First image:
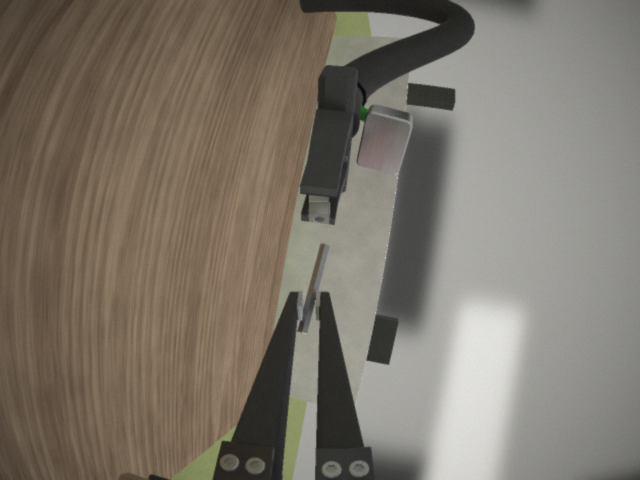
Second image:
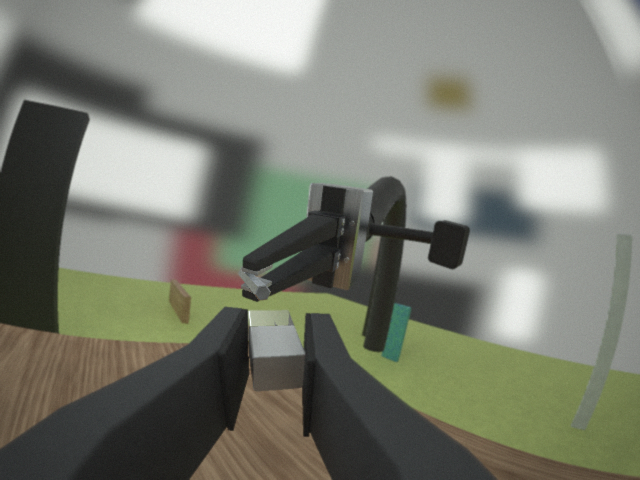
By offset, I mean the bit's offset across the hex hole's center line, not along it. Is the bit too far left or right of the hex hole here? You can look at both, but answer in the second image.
right
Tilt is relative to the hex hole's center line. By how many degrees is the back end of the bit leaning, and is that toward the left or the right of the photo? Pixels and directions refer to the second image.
9°, toward the left.
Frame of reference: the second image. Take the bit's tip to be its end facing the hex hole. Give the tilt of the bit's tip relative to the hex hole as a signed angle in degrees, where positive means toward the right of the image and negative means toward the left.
+9°
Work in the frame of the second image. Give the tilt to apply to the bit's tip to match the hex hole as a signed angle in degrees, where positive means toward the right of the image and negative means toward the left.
-9°
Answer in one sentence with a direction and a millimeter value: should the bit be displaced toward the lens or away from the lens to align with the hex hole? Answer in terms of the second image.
It should be displaced 3.7 mm away from the lens.
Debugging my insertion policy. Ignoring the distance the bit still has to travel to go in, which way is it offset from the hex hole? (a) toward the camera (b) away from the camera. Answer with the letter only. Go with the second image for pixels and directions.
a
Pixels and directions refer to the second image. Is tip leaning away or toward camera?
toward
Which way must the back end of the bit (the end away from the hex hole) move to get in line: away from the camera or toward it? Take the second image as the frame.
Toward it
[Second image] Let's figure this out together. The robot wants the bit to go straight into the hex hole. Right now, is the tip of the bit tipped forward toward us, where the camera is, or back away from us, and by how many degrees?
Forward toward us, 12 degrees.
